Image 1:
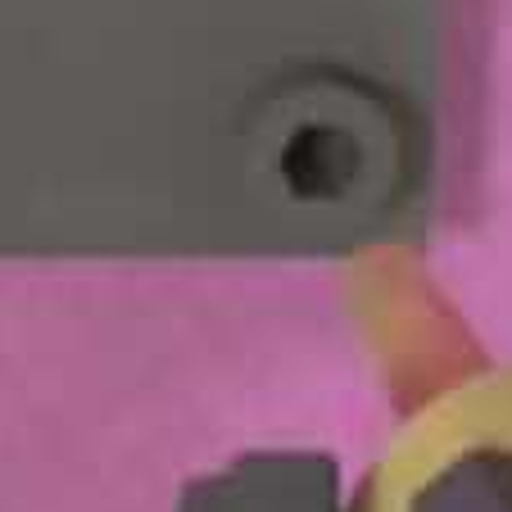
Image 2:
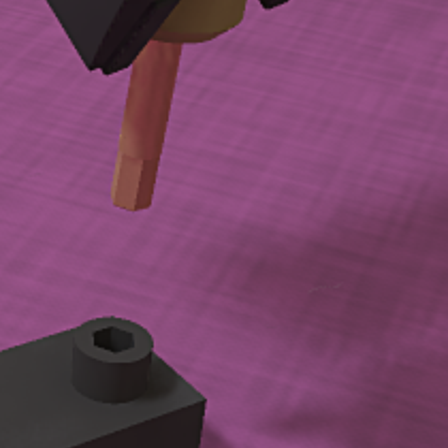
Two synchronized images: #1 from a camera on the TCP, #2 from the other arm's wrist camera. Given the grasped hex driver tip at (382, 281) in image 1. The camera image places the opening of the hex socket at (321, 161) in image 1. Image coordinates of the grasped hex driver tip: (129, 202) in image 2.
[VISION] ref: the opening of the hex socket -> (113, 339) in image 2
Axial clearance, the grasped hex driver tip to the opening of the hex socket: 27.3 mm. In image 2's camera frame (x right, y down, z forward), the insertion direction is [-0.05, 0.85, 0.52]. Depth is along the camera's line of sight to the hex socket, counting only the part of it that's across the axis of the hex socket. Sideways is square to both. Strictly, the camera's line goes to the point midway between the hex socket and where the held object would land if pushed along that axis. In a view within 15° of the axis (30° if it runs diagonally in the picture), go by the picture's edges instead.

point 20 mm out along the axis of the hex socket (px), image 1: (357, 249)
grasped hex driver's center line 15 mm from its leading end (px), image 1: (438, 379)
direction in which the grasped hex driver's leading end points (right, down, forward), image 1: [-0.21, -0.19, 0.96]
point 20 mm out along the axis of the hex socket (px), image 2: (124, 242)
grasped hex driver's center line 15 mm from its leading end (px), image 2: (144, 121)
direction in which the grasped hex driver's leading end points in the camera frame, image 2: [-0.12, 0.86, 0.49]
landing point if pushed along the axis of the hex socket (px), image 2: (114, 336)
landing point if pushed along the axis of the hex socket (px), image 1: (329, 155)

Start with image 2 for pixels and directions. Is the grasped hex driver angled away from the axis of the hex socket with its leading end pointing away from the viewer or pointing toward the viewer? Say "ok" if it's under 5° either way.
ok

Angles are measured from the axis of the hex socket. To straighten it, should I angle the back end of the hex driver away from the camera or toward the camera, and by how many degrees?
Toward the camera, 2 degrees

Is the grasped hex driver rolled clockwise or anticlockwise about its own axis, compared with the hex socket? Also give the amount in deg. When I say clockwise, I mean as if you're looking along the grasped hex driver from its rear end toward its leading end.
3° anticlockwise

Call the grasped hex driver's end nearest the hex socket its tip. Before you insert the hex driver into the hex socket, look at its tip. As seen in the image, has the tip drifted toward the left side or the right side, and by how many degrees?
The left side, 4 degrees

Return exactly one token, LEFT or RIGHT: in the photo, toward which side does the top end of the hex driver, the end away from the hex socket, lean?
RIGHT

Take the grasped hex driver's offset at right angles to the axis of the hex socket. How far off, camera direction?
1 mm too far from the camera.

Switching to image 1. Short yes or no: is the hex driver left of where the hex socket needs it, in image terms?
No
